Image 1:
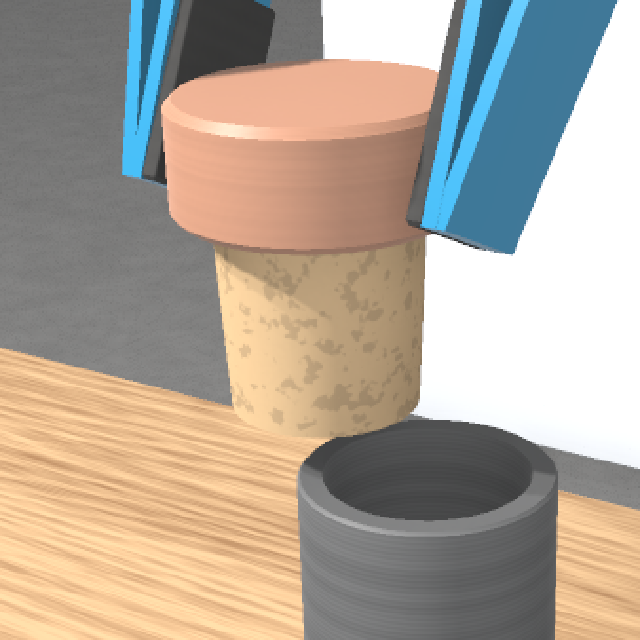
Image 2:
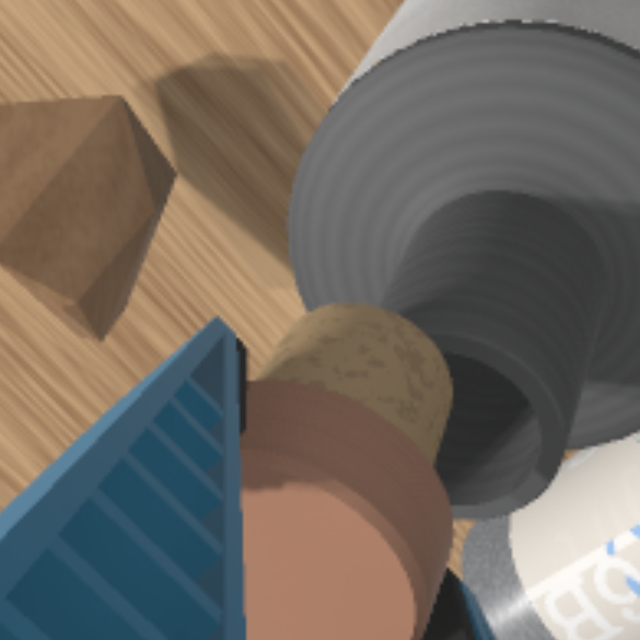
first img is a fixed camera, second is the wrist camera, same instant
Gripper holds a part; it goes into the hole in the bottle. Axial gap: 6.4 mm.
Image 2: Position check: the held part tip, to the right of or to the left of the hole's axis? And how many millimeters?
12.3 mm left
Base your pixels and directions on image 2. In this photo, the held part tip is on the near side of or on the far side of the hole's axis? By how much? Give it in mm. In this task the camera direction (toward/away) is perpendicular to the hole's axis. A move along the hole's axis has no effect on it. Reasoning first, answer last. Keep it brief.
Image 2: tip at (362, 382), hole at (445, 432)
Image 1: tip at (326, 398), hole at (427, 471)
Let g be the gap along the axis, d the offset away from image 2's camera, and s the offset to the right in image 2
s ≈ -12.3 mm
In image 2 it looks -2.2 mm out along the axis: 0.63 g + 0.78 d + 0.04 s = -2.2
In image 1 it looks 9.0 mm out along the axis: 0.9 g - 0.44 d = 9.0
Solving: g = 6.4 mm, d = -7.4 mm
=> 7.4 mm to the near side
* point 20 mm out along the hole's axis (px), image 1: (425, 313)
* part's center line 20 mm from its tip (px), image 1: (320, 241)
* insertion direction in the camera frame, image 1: [0.03, 0.91, 0.42]
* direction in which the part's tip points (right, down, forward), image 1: [0.03, 0.91, 0.42]
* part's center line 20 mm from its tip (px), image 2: (314, 481)
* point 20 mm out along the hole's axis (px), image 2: (407, 530)
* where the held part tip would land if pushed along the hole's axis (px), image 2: (376, 354)
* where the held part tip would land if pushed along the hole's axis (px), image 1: (327, 445)
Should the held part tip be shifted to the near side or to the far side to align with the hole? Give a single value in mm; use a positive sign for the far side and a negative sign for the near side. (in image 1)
-7.9
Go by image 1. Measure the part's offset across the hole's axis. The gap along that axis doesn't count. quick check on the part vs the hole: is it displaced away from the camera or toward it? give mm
away from the camera, 7.9 mm
